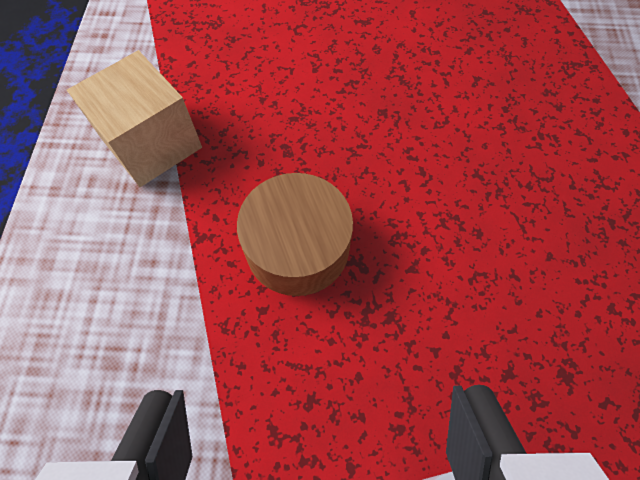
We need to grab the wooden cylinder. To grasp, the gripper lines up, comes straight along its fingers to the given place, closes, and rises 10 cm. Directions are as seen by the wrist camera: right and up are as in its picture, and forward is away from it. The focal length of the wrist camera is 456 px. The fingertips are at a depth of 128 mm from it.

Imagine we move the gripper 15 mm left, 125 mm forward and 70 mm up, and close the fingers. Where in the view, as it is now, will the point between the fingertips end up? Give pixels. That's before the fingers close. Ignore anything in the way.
(292, 204)

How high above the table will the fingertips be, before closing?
50 mm

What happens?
The fingers miss it, and close on air.
